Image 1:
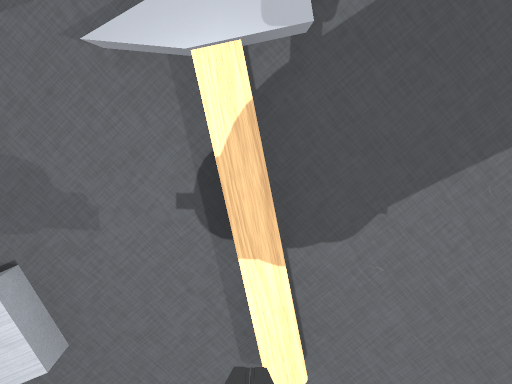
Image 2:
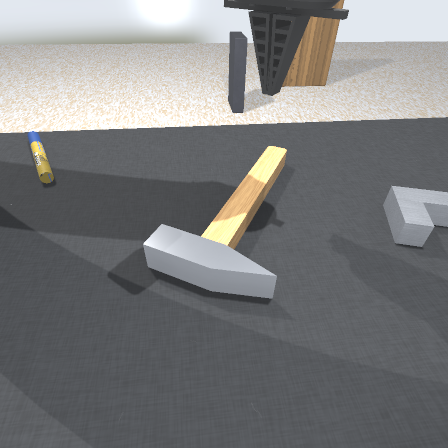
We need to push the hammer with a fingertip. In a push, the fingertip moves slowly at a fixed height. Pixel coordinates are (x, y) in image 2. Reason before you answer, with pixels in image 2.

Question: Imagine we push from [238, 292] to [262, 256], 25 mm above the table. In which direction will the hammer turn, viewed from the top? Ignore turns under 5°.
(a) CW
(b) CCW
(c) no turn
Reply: Center of mass: [206, 251]
Looking along the push, its line passes 51 mm right of the center of mass.
Pushing on the right turns it counterclockwise.
Answer: b
